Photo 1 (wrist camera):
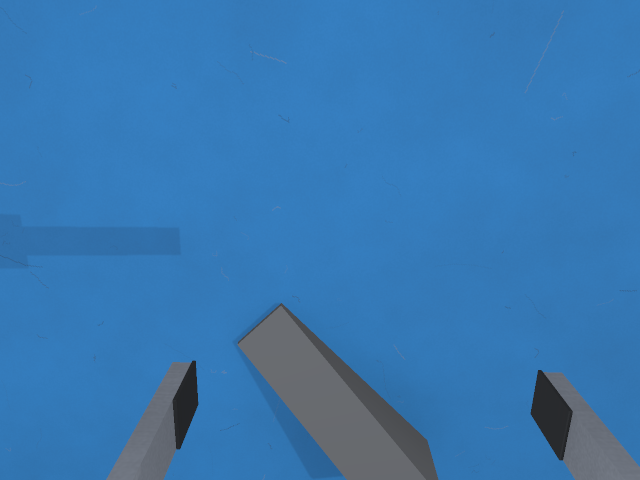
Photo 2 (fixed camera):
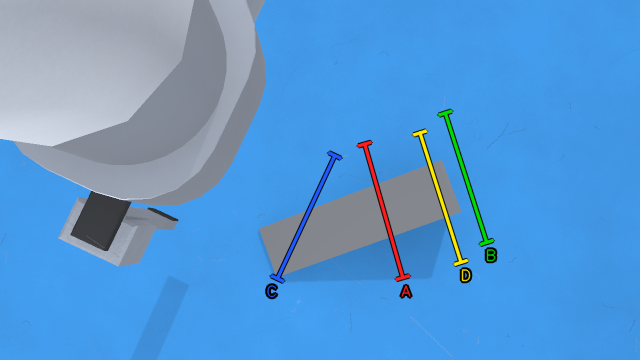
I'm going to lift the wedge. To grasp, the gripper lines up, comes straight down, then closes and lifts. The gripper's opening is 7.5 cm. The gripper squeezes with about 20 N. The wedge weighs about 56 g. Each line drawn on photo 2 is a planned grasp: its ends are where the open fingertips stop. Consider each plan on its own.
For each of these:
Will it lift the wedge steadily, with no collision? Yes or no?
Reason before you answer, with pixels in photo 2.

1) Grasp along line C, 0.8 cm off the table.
Open fingertips: (277, 278) and (334, 155)
Way in: clear.
The fingers overlap it by 0.8 cm from their tips.
They meet a corner or a slope.
That's too steep for friction to hold.
Answer: No

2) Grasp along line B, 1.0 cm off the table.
Open fingertips: (445, 113) and (486, 242)
Way in: clear.
Between the pads: nothing. They close 0.7 cm to the side of it.
Answer: No
